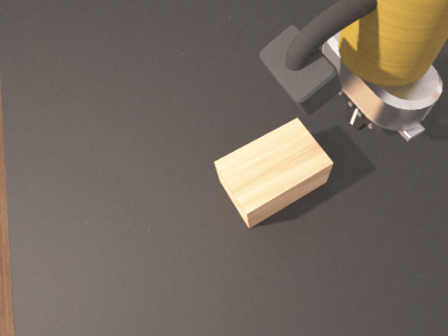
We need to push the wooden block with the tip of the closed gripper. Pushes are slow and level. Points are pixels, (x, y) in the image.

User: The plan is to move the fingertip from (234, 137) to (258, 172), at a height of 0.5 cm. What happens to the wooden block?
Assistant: It slides, and turns counterclockwise by about 15° (seen from above).
